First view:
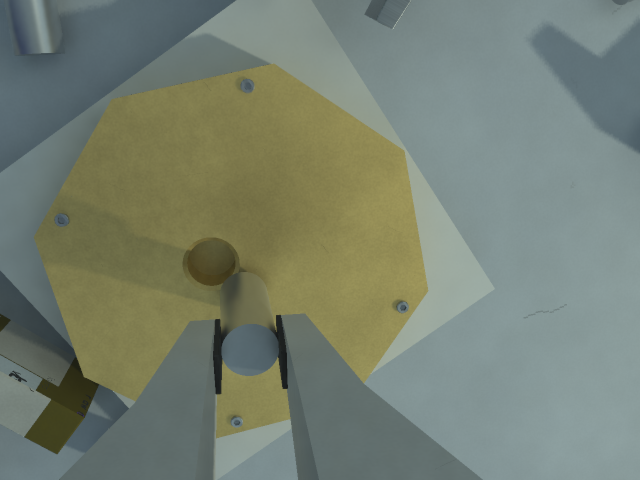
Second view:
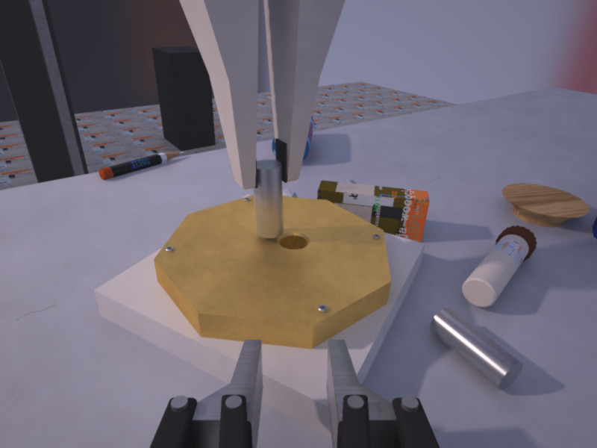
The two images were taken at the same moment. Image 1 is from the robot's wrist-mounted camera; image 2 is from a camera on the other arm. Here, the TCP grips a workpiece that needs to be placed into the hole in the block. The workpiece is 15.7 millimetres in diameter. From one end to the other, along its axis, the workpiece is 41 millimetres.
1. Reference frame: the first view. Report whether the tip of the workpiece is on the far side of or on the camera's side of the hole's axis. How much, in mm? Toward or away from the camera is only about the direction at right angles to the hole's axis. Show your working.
The first view: tip at [243, 294], hole at [211, 264]
The second view: tip at [270, 231], hole at [293, 240]
Let g be the gap along the axis, d the offset away from the first view's camera, and s the offset to the right in the first view
s ≈ 11.0 mm
In the first view it looks 8.6 mm out along the axis: 0.3 g + 0.95 d - 0.08 s = 8.6
In the second view it looks 4.9 mm out along the axis: 0.85 g + 0.49 d - 0.21 s = 4.9
Solving: g = 3.3 mm, d = 8.9 mm
Final answer: 8.9 mm to the far side

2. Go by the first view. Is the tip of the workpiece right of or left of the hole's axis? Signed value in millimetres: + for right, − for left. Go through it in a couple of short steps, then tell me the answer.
Tip at [243, 294], hole at [211, 264]
Gap along the axis ≈ 3.3 mm
Pushed straight in, it lands at [243, 290]
Its miss has a component of 33.2 px right
Scale that way ≈ 3.02 px/mm
Offset = 33.2 / 3.02 = 11.0 mm
Final answer: 11.0

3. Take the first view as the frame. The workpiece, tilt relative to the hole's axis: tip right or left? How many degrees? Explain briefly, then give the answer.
Tip at [243, 294]
30 mm back along its center line: [248, 333]
If it were straight, that would be at [245, 330]
The difference has a component of 3.5 px right
At about 3.5 px/mm, that's 3.5 / 3.5 = 1.0 mm
Its tail end leans asin(1.0 / 30) = 2° that way, so its tip points left
Final answer: 2 degrees left
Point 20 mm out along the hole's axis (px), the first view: [208, 284]
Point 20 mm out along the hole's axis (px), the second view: [294, 209]
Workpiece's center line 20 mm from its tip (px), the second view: [268, 199]
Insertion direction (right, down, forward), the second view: [-0.03, 0.87, 0.49]
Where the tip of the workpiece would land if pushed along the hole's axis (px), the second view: [270, 236]

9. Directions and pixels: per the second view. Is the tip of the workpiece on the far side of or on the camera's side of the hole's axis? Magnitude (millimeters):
4.4 mm to the far side
